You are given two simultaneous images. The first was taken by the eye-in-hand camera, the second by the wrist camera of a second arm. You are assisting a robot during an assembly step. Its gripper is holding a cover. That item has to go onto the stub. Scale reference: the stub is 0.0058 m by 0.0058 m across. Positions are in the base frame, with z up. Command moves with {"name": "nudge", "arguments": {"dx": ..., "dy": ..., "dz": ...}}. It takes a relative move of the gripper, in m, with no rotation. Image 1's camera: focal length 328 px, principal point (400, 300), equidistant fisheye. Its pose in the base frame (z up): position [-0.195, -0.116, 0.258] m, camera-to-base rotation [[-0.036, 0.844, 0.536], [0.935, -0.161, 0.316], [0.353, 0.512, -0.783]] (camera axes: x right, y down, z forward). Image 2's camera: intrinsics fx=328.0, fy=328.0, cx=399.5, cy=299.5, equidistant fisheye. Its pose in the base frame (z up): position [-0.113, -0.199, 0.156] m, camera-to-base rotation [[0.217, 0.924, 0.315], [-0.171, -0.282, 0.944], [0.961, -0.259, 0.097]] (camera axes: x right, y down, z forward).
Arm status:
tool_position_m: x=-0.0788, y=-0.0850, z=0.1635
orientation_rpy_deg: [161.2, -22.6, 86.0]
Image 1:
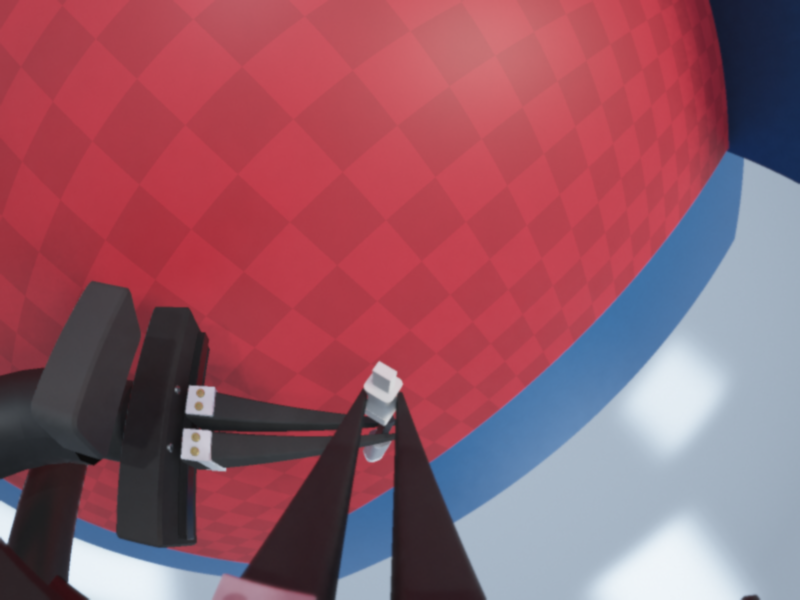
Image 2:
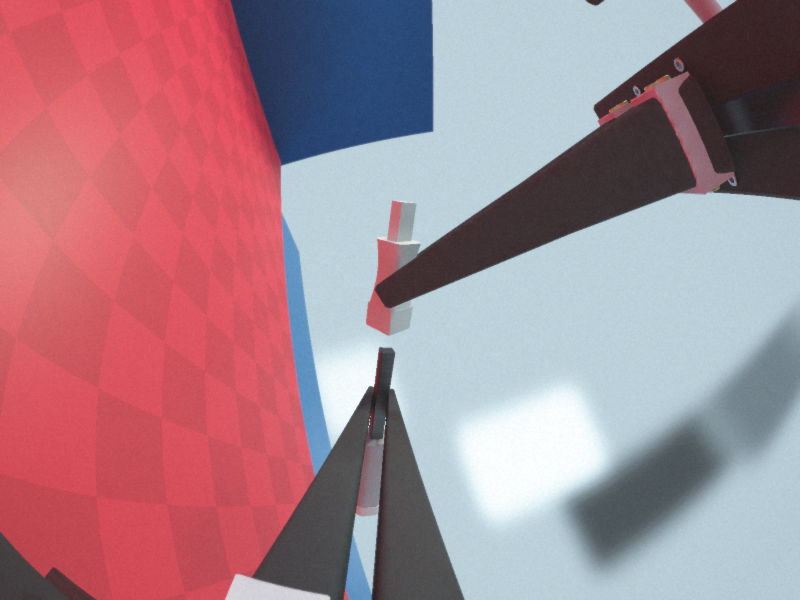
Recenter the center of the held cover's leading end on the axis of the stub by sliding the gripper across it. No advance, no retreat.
{"name": "nudge", "arguments": {"dx": 0.0007, "dy": 0.0052, "dz": 0.0019}}

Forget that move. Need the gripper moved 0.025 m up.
{"name": "nudge", "arguments": {"dx": 0.0000, "dy": 0.0000, "dz": 0.0250}}
